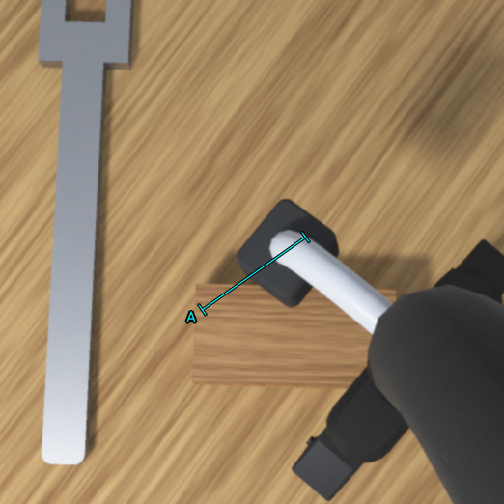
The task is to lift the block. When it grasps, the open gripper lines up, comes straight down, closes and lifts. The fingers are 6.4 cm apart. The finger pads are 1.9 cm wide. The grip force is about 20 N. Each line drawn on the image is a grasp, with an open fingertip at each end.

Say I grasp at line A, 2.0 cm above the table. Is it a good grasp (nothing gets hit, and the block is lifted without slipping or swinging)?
No.
